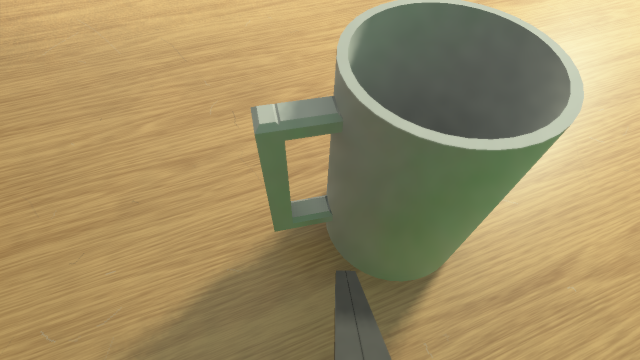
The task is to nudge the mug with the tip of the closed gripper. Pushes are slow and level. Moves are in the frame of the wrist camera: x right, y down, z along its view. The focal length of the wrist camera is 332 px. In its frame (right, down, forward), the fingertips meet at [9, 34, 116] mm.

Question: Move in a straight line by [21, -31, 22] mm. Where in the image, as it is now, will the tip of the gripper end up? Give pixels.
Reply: [390, 186]

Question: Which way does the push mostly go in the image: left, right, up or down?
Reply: up

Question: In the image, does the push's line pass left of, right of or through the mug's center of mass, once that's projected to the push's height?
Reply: Through it

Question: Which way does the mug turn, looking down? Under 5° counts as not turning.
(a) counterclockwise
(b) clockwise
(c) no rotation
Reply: c

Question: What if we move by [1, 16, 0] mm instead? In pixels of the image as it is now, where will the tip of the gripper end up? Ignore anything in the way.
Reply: [347, 322]
